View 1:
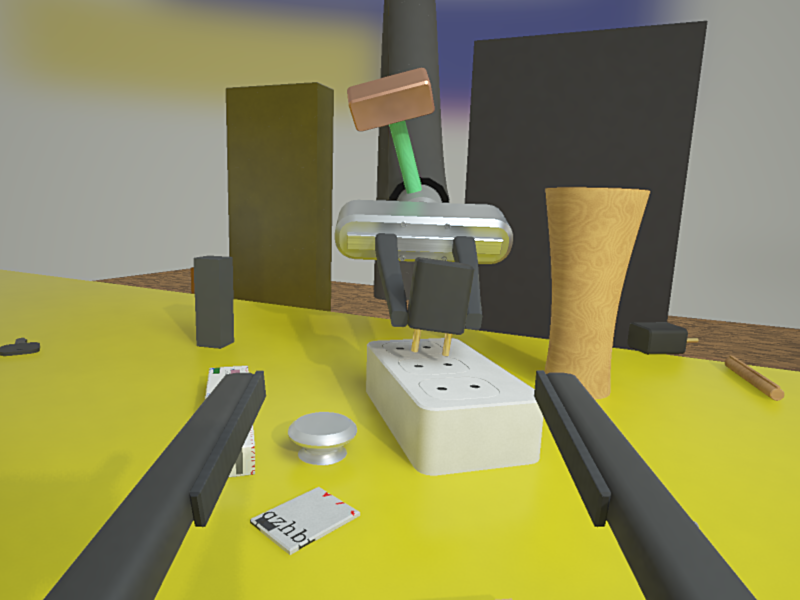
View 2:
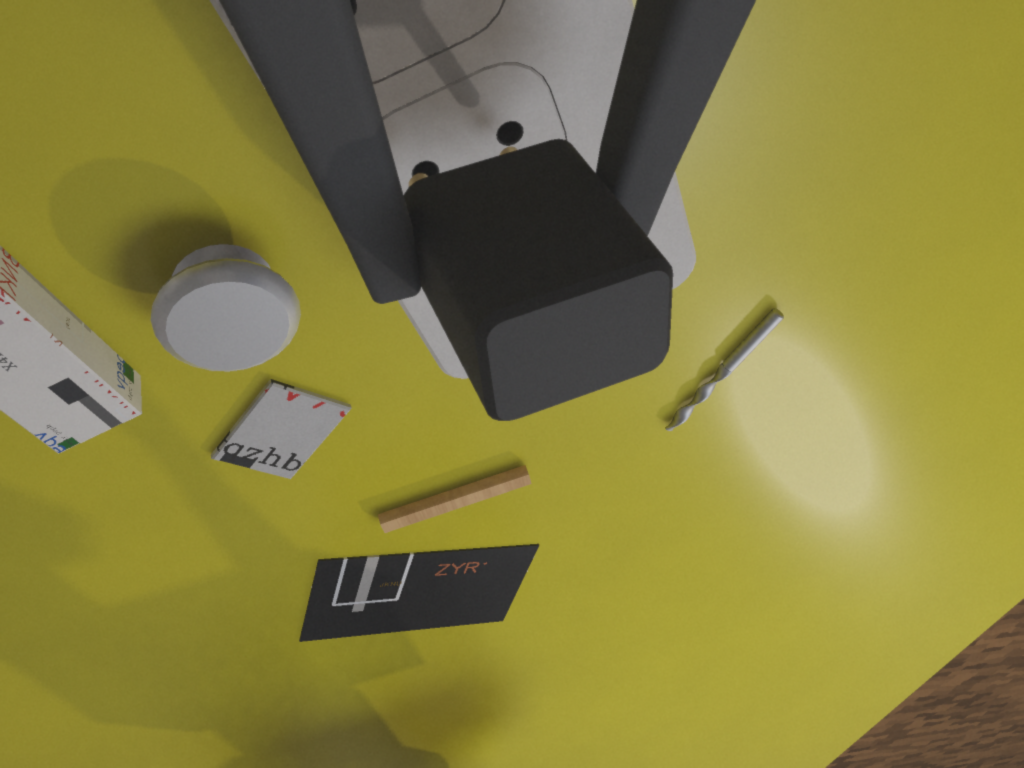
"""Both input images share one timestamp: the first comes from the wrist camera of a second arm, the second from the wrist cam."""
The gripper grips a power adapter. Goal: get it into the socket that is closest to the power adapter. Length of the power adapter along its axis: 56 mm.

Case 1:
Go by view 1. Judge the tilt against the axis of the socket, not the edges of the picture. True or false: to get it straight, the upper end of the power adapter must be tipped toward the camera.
True
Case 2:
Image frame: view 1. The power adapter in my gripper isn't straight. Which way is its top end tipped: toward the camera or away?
Away from the camera.
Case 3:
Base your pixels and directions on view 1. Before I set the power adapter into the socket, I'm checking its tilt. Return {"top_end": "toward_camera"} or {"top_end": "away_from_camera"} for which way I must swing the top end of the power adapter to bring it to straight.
{"top_end": "toward_camera"}
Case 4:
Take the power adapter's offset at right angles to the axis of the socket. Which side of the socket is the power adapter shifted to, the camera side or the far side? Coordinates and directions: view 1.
The far side, 1 mm.
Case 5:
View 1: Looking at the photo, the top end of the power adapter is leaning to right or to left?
right
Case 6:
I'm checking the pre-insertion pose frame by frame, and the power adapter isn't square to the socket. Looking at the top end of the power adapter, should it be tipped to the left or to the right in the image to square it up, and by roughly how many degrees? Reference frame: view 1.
To the left, about 6°
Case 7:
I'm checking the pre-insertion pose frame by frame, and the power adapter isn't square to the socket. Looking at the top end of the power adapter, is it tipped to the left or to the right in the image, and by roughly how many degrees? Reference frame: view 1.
To the right, about 6°
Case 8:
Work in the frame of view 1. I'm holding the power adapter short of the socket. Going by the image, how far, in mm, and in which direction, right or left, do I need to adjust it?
2 mm, right
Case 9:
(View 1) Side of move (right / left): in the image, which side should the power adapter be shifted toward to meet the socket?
Right
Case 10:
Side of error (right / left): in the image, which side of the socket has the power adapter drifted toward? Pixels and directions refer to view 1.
Left
